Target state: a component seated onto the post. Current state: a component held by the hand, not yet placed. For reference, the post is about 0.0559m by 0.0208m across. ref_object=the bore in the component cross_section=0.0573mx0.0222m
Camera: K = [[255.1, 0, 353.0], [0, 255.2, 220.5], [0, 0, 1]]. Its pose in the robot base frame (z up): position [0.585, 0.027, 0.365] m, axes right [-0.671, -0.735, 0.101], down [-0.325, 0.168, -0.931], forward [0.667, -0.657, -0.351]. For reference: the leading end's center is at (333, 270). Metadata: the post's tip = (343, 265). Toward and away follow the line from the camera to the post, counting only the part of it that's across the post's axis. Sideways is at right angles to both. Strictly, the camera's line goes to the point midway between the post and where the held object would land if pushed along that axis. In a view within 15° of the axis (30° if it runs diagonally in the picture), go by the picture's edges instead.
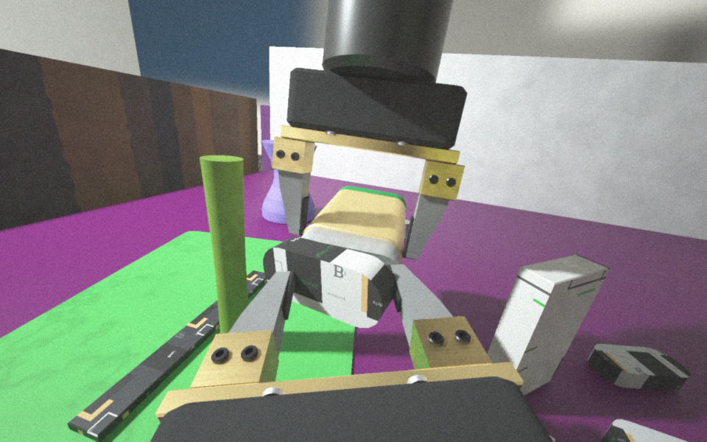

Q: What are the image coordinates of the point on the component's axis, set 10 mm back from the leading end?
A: (320, 280)
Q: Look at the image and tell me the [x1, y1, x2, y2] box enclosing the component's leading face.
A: [283, 237, 394, 307]
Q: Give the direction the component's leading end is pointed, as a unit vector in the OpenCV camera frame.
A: [0.48, -0.30, 0.82]
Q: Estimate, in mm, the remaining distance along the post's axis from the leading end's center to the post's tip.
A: 9.8 mm
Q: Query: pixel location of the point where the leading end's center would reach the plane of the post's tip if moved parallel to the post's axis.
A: (338, 259)
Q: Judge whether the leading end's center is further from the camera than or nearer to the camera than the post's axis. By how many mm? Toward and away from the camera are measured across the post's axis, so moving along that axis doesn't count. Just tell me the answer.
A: Nearer, 1.7 mm
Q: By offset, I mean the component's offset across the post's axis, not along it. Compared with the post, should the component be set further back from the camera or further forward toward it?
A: Further back
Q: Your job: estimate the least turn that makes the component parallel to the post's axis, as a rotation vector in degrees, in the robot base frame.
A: [-2, 0, 17]
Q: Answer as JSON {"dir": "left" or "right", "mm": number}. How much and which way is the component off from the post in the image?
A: {"dir": "left", "mm": 3.6}
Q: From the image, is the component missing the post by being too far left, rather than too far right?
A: Yes
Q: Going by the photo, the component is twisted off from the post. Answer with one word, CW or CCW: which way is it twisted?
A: CCW
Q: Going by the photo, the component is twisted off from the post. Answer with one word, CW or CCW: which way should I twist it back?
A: CW
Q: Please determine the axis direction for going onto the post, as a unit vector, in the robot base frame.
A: [0.59, -0.81, 0.07]
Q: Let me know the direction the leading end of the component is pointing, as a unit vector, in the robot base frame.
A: [0.33, -0.94, 0.04]
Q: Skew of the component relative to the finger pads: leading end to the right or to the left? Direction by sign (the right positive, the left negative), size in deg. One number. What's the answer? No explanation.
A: 33
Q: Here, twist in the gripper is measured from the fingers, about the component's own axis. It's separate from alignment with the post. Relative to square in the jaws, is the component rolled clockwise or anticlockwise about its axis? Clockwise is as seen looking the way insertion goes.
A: Clockwise
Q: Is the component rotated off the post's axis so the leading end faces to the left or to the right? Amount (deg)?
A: Right, 17°
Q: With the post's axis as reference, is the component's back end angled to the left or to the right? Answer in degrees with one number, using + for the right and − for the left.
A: -17
